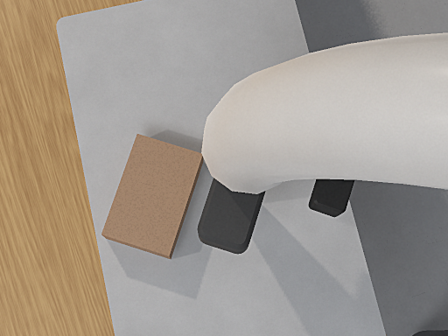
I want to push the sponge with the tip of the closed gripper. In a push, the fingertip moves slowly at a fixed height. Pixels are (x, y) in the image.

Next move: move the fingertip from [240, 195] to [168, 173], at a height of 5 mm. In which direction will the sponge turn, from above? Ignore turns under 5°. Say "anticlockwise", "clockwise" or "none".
anticlockwise
